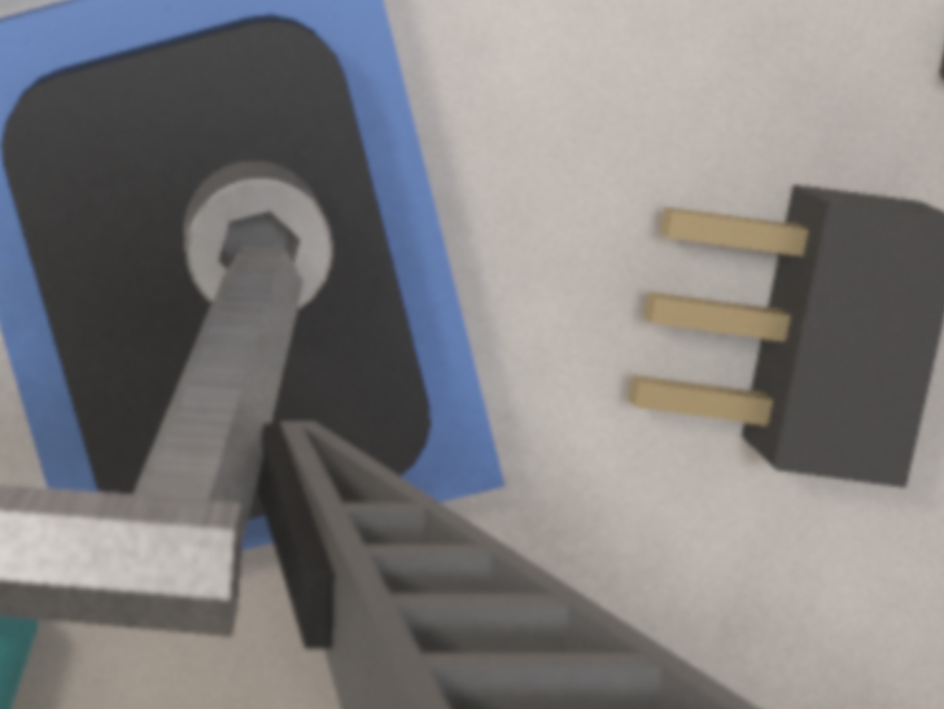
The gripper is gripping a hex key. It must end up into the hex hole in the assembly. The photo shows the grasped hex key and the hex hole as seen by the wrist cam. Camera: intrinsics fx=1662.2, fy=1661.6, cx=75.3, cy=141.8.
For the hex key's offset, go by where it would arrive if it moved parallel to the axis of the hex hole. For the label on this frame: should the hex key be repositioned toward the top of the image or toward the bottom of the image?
Top

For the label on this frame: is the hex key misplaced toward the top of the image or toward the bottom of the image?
Bottom

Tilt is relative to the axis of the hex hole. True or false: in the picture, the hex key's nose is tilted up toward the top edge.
True

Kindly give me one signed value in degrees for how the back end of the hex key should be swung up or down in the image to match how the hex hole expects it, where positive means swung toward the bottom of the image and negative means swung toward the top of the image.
-2°

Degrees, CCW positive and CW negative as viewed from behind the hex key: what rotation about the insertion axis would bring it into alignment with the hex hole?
16°

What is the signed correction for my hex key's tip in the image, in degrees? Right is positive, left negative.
-9°

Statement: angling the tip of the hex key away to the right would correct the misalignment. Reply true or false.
false
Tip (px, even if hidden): (263, 278)
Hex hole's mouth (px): (259, 250)
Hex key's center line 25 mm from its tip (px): (242, 342)
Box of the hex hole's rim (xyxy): [219, 211, 299, 289]
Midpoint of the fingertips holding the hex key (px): (54, 452)
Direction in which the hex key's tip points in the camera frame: [0.20, -0.19, 0.96]

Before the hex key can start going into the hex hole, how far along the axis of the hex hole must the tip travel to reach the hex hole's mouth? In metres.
Unclear from nearly end-on: roughly 0.0000 to 0.0070 m. A look from the side would help.
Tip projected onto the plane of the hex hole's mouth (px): (261, 271)
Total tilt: 9 deg
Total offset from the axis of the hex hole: 0.0026 m
